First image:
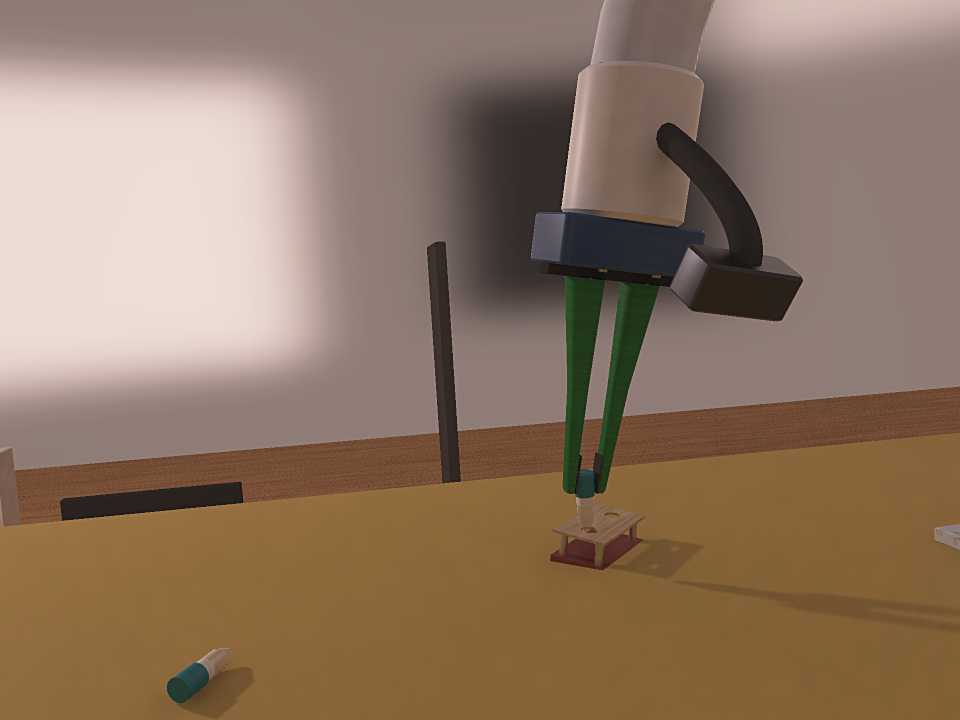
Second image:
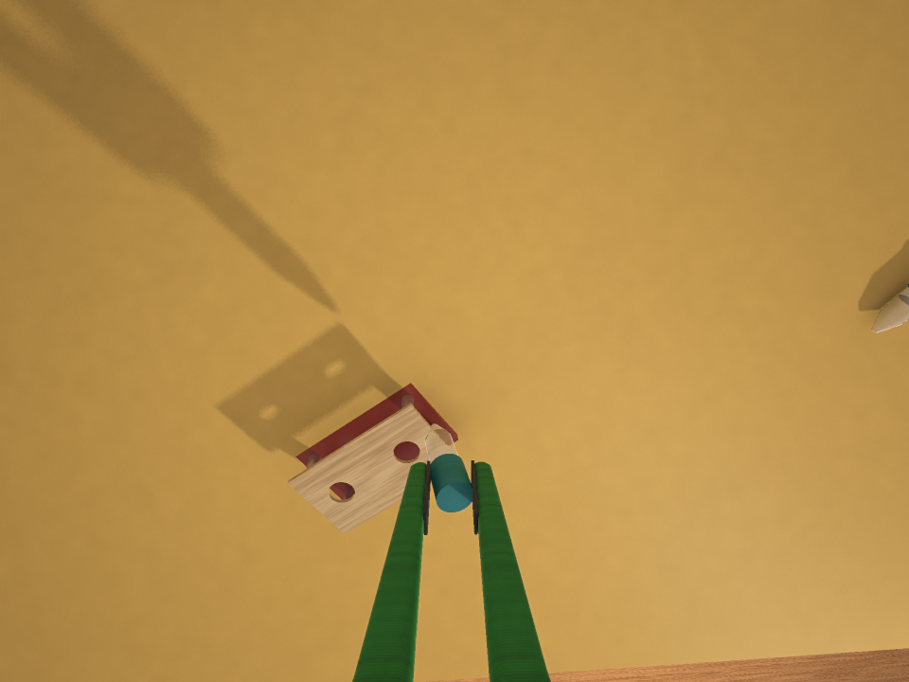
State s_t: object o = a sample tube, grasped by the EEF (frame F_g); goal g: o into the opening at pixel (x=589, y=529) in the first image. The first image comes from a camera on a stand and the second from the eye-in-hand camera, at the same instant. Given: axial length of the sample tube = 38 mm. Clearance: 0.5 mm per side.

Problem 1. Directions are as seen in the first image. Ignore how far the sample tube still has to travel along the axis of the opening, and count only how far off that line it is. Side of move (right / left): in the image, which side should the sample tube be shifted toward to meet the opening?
Right
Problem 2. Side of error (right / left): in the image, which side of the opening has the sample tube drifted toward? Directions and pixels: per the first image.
Left
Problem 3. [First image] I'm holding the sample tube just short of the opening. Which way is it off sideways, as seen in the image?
Left.
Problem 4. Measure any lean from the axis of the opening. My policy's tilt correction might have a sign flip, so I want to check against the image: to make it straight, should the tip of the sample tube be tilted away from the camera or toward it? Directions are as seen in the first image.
The tip should be tilted toward the camera.
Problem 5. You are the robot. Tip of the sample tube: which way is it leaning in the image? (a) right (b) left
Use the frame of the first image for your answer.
a
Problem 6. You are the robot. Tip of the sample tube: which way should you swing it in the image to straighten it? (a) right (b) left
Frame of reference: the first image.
b
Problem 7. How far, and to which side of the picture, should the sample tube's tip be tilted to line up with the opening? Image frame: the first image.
6° to the left
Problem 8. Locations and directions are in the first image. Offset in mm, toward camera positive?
19 mm
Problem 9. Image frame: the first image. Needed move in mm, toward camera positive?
-19 mm
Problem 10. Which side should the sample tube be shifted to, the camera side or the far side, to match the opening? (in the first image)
The far side, 19 mm.
